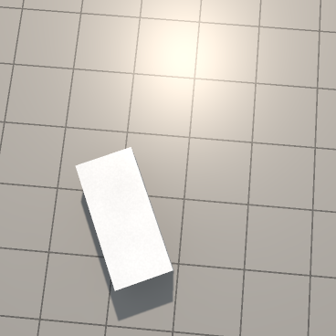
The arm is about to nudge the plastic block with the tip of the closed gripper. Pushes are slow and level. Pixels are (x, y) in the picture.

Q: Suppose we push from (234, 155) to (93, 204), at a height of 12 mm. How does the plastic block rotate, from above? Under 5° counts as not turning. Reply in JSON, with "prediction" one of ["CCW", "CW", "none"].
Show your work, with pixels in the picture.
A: In the picture, it goes mostly left.
The center of mass is at (126, 219).
The push's line passes above the center of mass.
Pushing left, above the center of mass, turns it counterclockwise.
Answer: {"prediction": "CCW"}
